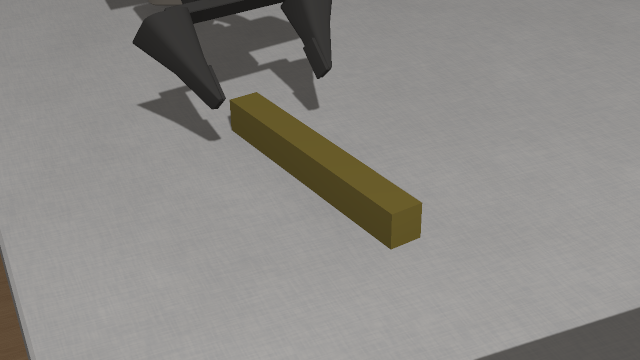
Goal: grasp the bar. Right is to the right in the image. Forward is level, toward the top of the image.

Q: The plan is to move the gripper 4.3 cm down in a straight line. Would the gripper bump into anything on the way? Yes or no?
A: Yes
